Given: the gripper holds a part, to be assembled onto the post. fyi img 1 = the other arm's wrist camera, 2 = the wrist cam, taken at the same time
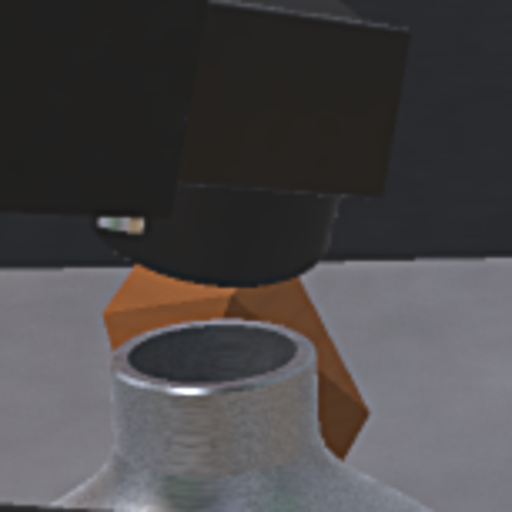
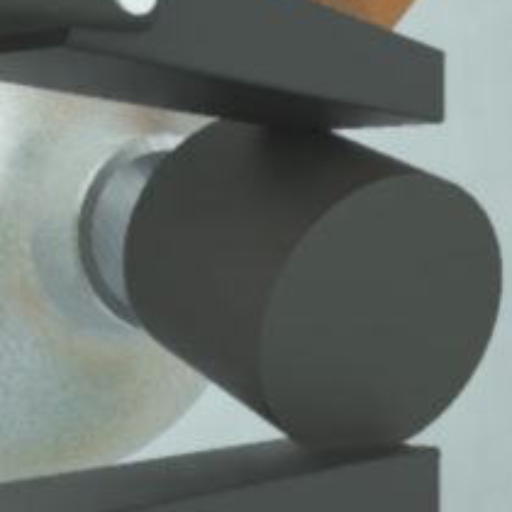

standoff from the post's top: 18.5 mm
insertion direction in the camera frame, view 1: [0.02, 0.98, 0.22]
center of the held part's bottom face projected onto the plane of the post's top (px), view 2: (166, 240)
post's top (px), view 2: (171, 234)
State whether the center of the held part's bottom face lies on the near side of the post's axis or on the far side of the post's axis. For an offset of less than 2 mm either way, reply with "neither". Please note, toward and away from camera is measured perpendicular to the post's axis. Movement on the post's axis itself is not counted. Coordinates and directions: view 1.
neither
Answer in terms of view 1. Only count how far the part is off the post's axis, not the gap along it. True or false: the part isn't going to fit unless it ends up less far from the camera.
False
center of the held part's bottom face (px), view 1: (207, 220)
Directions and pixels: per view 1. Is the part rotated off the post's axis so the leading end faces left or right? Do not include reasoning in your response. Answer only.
left
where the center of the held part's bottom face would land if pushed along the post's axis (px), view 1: (213, 355)
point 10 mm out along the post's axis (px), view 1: (209, 280)
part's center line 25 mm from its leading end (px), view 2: (368, 306)
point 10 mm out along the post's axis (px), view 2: (213, 232)
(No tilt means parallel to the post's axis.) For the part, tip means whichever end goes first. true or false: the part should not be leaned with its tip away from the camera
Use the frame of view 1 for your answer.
true
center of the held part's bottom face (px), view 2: (246, 238)
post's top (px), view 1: (212, 352)
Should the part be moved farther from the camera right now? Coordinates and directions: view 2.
Yes
